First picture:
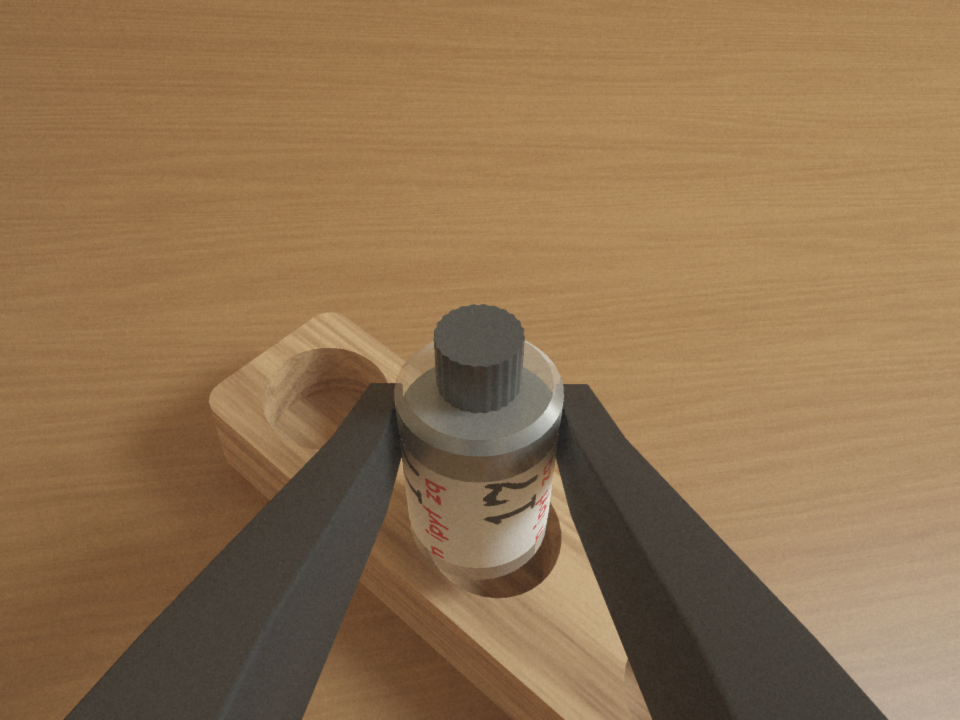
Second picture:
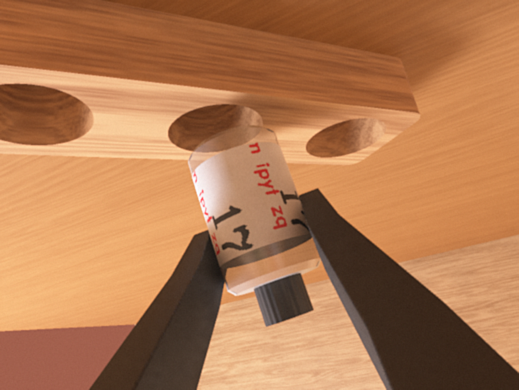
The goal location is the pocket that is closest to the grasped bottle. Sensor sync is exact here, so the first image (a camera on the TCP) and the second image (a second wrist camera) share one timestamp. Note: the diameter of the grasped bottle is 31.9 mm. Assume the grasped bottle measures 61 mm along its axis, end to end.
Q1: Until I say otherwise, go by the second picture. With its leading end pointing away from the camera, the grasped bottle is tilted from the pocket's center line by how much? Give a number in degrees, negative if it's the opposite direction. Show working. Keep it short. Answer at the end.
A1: If it were straight, the grasped bottle would be seen about 64° from end-on
It's seen about 68° from end-on
Its tail end leans 68 - 64 = 4° away from the camera, so its leading end points toward the camera
Answer: -4
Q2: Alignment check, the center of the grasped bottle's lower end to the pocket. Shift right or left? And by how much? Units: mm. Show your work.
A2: Leading end at (231, 145), pocket at (216, 130)
Gap along the axis ≈ 8.5 mm
Pushed straight in, it lands at (227, 124)
Its miss has a component of 12.2 px right
Scale that way ≈ 2.79 px/mm
Offset = 12.2 / 2.79 = 4.4 mm
Answer: left, 4.4 mm
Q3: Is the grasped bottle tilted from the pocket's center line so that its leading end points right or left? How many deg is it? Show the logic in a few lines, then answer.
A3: Leading end at (231, 145)
50 mm back along its center line: (278, 284)
If it were straight, that would be at (255, 289)
The difference has a component of 23.8 px right
At about 3.18 px/mm, that's 23.8 / 3.18 = 7.5 mm
Its tail end leans asin(7.5 / 50) = 9° that way, so its leading end points left
Answer: left, 9°
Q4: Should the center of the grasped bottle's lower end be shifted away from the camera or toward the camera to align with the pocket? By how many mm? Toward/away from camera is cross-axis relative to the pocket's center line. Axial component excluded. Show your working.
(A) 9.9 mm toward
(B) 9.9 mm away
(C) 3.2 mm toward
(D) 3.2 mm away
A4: The second picture: leading end at (231, 145), pocket at (216, 130)
The first picture: leading end at (478, 520), pocket at (493, 529)
Let g be the gap along the axis, d the offset away from the second picture's camera, and s the offset to the right in the second picture
s ≈ 4.4 mm
In the second picture it looks 5.9 mm out along the axis: 0.88 g + 0.48 d - 0.01 s = 5.9
In the first picture it looks 0.6 mm out along the axis: 0.45 g + 0.89 d - 0.08 s = 0.6
Solving: g = 8.5 mm, d = -3.2 mm
Answer: D
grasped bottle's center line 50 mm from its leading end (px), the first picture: (479, 376)
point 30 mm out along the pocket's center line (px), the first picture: (514, 469)
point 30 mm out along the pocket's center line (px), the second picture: (228, 208)
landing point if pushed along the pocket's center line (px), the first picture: (473, 535)
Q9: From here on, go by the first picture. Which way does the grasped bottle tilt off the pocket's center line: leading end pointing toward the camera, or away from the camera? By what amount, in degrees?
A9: toward, 3°
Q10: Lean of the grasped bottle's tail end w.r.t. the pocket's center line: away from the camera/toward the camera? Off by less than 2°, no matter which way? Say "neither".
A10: away
